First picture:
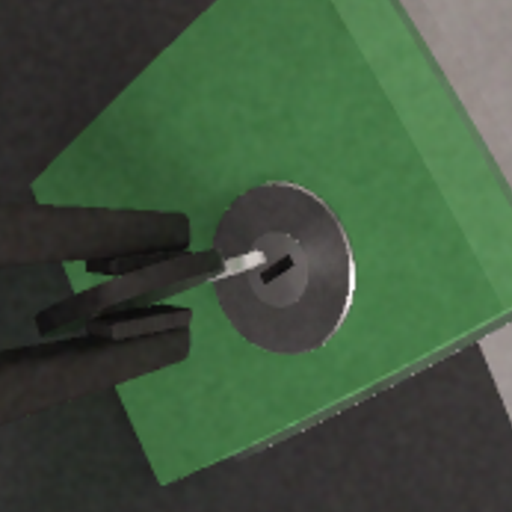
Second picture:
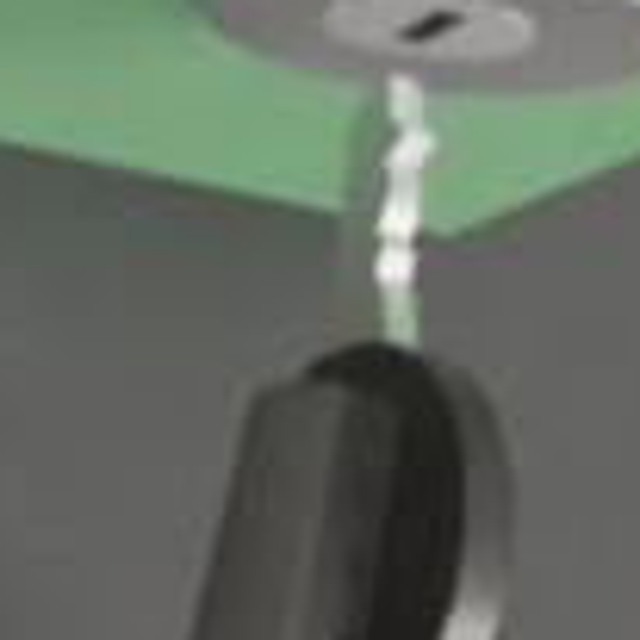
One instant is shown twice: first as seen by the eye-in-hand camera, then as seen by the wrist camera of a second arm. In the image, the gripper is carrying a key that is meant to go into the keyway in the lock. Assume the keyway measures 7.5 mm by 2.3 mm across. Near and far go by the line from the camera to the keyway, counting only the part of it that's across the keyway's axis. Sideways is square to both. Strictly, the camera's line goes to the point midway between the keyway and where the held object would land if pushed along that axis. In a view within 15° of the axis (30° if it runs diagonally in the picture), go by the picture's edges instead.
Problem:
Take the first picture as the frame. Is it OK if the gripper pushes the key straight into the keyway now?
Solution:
No. Swing the key's tail end 4 degrees toward the top of the picture, pivoting on its leading end. Twist it 9 degrees counterclockwise, as seen from its tail end. Move the key 2.4 mm toward the bottom of the picture. Then slide it straight in.
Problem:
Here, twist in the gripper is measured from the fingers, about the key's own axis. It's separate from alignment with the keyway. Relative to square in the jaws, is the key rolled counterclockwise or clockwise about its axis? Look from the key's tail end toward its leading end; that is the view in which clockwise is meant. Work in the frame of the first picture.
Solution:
Counterclockwise
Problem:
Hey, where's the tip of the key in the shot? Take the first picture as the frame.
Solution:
(259, 258)
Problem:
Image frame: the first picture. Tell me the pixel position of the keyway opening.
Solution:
(276, 269)
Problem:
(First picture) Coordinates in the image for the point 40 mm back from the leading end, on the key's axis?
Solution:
(89, 306)
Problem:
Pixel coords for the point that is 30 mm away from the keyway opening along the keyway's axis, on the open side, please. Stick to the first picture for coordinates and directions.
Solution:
(157, 292)
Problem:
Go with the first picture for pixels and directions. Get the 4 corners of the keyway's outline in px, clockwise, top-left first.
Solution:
(259, 273), (288, 253), (294, 265), (264, 285)
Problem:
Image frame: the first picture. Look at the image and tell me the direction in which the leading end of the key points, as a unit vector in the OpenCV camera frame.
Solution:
[0.56, -0.13, 0.82]
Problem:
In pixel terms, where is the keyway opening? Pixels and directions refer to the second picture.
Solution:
(429, 27)
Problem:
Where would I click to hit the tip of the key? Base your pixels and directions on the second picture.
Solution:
(394, 81)
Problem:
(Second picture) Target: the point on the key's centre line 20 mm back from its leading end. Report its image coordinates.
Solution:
(372, 373)
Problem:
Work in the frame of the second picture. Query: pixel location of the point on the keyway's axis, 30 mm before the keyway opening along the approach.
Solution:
(365, 457)
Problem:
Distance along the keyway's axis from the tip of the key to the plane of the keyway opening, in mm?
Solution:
4.6 mm
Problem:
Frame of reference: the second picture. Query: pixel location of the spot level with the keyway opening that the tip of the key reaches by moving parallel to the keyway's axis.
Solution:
(404, 16)
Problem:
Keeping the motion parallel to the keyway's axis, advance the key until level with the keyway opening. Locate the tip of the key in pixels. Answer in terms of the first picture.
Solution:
(275, 255)
